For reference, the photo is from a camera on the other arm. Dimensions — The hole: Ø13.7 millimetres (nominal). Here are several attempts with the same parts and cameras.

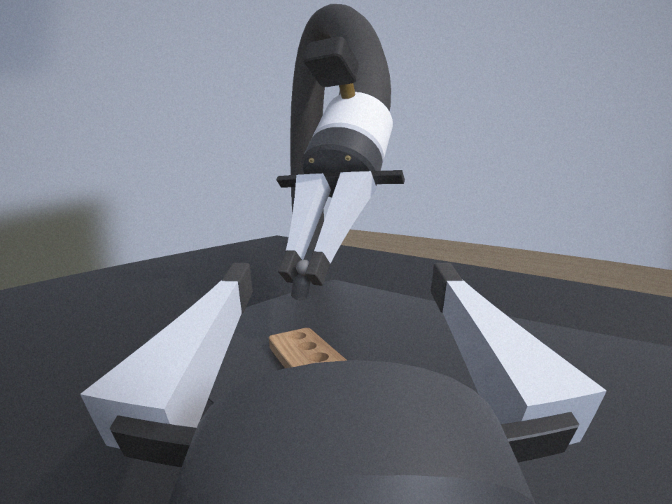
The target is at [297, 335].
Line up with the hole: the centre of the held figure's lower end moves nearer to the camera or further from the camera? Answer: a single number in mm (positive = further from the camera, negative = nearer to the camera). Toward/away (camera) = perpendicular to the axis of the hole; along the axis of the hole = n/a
-7.1

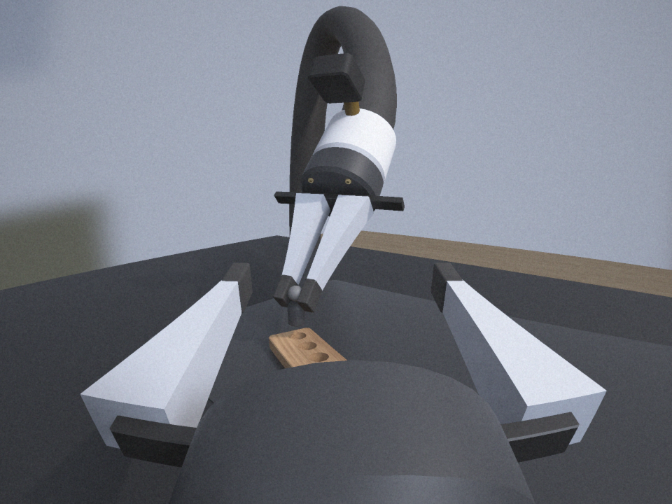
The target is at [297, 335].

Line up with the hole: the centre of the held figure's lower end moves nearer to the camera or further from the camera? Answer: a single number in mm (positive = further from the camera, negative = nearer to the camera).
-0.1

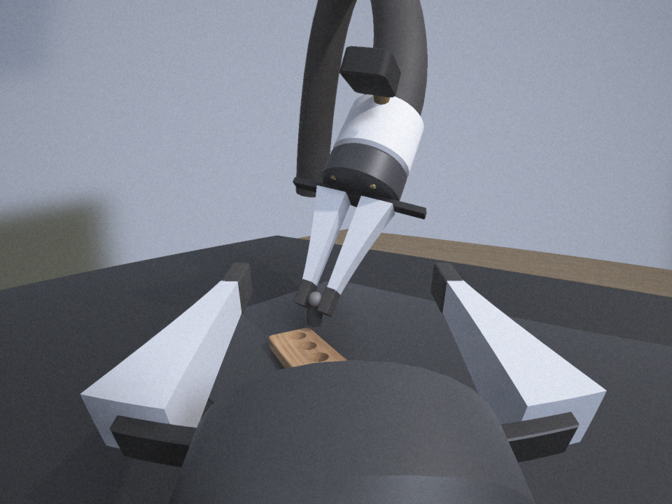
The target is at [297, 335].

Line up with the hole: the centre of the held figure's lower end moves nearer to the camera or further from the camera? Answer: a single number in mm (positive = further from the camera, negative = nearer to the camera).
-19.5

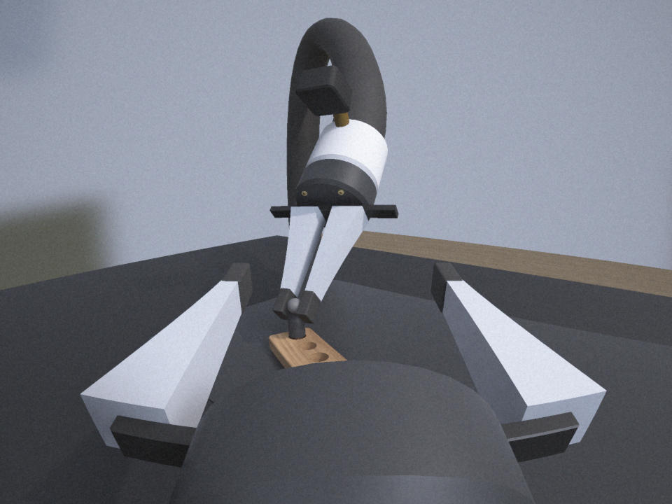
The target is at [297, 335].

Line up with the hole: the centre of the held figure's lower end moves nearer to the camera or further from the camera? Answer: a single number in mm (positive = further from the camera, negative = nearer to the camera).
0.0

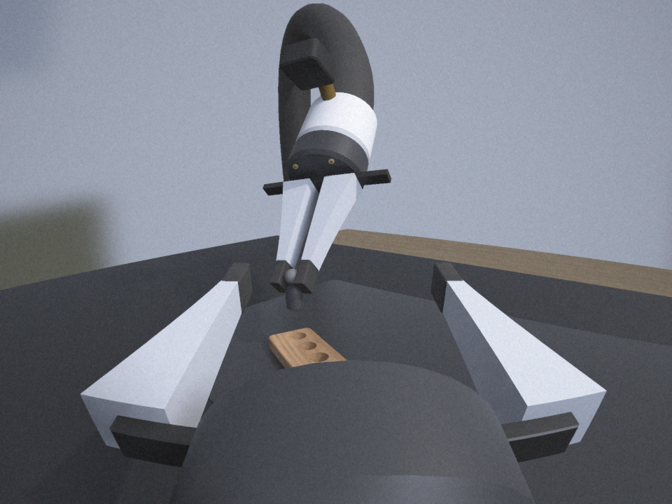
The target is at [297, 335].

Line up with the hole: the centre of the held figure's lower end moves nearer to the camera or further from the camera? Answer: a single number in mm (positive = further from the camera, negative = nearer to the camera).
-0.1

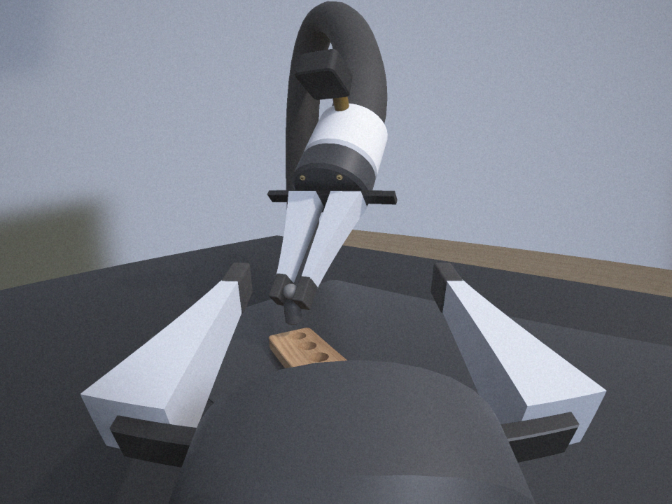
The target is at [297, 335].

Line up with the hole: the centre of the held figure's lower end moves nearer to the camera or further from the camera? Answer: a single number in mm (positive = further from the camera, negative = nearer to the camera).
-1.0

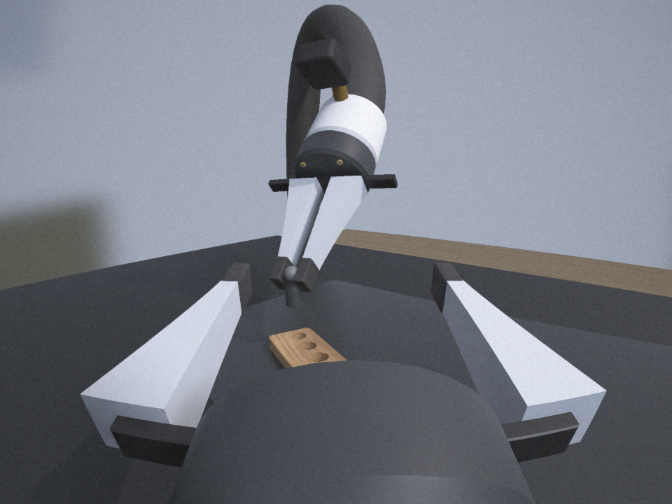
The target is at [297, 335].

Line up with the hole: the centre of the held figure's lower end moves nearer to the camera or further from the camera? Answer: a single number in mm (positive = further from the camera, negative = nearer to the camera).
0.0

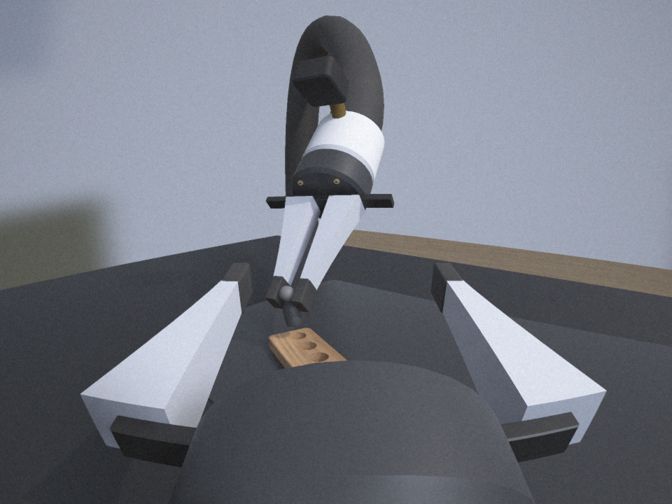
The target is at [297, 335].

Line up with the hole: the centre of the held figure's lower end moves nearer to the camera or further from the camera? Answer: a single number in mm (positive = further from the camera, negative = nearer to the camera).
2.1
